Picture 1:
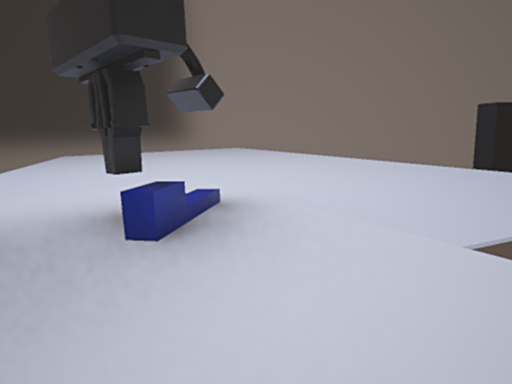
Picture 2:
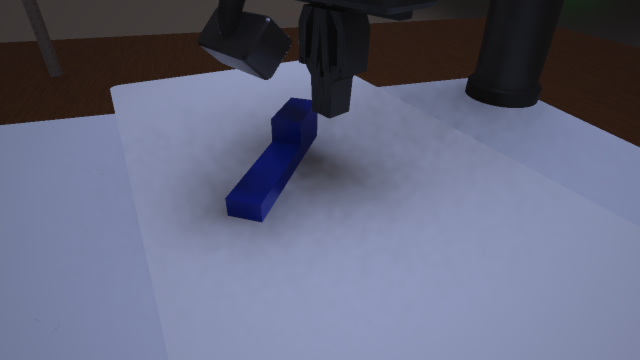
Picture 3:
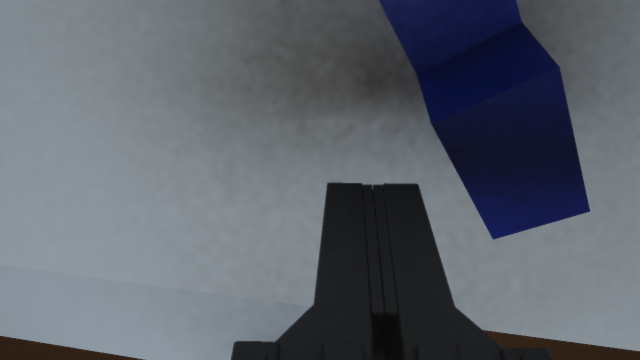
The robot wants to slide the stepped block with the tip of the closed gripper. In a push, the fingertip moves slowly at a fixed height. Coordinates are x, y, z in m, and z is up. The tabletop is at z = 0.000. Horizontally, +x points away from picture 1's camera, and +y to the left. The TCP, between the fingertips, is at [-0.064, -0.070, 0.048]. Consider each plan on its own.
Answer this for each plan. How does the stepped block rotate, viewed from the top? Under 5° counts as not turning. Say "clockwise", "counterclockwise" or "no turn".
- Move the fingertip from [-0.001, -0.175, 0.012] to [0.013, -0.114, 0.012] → counterclockwise
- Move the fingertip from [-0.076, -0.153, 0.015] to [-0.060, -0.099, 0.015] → clockwise
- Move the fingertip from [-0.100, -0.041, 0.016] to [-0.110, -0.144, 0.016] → counterclockwise
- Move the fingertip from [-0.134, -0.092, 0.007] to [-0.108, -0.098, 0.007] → no turn
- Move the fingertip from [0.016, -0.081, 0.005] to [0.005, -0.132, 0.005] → clockwise
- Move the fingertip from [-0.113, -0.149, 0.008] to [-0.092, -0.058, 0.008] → clockwise
